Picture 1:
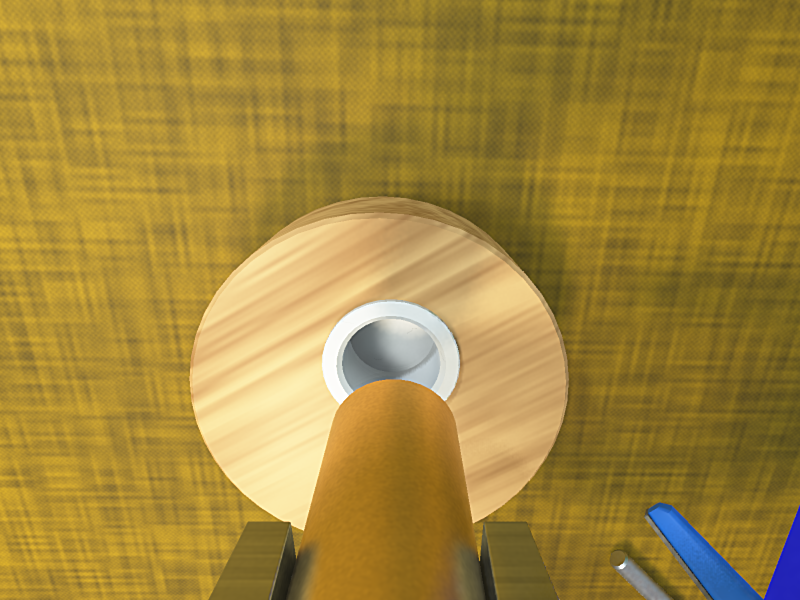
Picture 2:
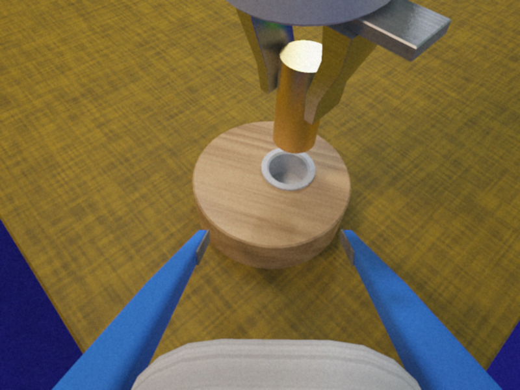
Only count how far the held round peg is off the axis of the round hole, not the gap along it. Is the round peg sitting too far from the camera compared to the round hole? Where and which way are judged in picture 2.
No

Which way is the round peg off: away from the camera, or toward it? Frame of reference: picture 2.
toward

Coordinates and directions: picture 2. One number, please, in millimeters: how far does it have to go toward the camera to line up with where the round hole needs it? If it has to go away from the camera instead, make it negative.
-0.9 mm
